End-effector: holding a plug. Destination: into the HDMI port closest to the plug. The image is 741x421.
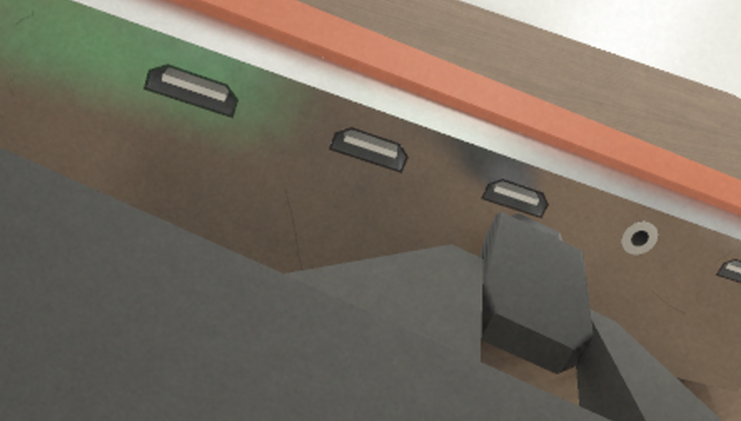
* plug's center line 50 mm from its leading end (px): (527, 343)
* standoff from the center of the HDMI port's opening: 9.4 mm
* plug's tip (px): (535, 231)

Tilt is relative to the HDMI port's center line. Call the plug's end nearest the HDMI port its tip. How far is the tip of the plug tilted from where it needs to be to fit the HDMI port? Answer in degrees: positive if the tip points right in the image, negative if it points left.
+8.9°

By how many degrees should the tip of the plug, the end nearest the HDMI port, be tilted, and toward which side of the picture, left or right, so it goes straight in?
8.9° to the left

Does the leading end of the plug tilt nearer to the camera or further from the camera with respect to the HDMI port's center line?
further

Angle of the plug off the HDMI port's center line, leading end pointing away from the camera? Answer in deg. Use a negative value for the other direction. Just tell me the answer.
15.2
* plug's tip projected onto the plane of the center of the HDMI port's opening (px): (526, 210)
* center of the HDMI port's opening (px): (517, 197)
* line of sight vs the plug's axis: 19.9°

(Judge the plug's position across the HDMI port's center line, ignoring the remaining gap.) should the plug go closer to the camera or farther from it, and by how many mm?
closer to the camera, 4.3 mm

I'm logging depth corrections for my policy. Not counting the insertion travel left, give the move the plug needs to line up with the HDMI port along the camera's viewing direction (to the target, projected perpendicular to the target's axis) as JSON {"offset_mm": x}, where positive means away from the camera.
{"offset_mm": -4.3}
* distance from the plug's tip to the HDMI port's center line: 4.4 mm
